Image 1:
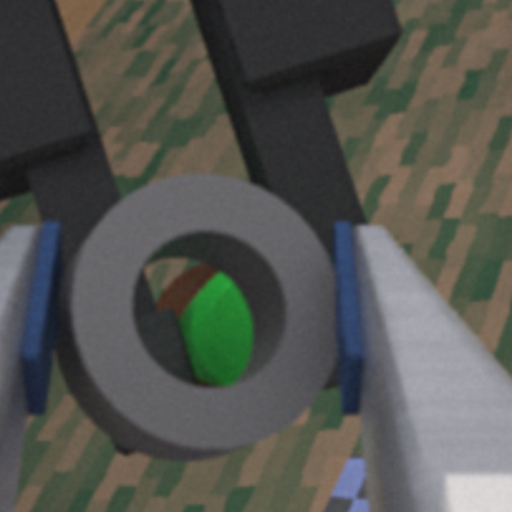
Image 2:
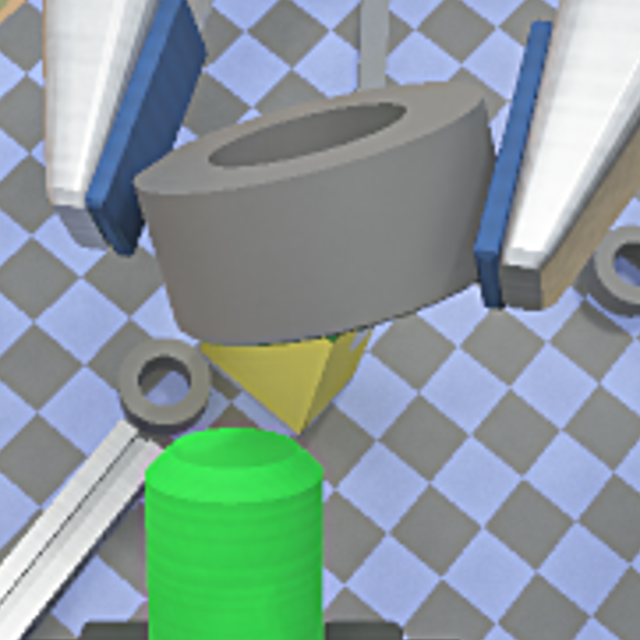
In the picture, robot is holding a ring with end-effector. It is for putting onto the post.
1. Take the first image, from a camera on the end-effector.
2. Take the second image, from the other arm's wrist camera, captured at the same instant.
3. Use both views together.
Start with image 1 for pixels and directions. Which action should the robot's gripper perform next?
Swing the ring's tail end 11.9° to the left and 9.1° toward the bottom of the picture, pivoting on its leading end. Move the ring 8.3 mm to the right and 0.9 mm toward the top of the picture. Then guide it straight on.
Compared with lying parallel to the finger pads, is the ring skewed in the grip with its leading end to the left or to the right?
Left
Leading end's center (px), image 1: [181, 330]
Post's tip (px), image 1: [255, 326]
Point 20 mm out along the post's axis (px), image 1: [273, 319]
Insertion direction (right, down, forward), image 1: [-0.07, 0.08, 0.99]
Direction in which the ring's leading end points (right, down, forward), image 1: [-0.27, 0.24, 0.93]
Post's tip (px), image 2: [233, 447]
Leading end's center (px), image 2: [343, 278]
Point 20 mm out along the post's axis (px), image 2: [230, 184]
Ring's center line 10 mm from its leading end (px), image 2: [309, 145]
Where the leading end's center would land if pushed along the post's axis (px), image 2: [342, 454]
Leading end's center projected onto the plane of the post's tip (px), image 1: [177, 334]
